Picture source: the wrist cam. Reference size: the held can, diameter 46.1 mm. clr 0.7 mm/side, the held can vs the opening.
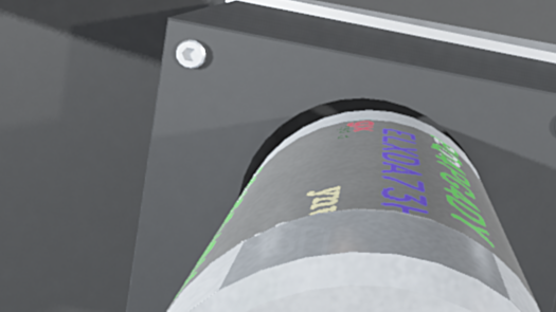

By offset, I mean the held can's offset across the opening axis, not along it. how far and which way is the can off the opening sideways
2 mm right
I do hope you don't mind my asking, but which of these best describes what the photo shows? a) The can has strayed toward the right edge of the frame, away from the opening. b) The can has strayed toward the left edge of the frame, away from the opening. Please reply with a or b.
a
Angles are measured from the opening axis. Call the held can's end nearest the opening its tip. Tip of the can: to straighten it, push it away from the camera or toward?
Toward
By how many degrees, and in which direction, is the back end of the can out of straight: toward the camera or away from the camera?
4°, toward the camera
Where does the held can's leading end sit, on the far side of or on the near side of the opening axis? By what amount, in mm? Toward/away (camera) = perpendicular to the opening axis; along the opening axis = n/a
0 mm
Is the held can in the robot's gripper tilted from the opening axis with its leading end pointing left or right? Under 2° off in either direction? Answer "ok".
Left
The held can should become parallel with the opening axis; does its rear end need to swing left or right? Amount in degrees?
Left, 5°
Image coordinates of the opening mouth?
(362, 218)
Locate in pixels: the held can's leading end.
(367, 228)
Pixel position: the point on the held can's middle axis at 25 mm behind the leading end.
(362, 300)
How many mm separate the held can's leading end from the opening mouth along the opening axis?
2 mm
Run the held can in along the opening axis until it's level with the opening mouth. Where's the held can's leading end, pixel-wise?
(369, 222)
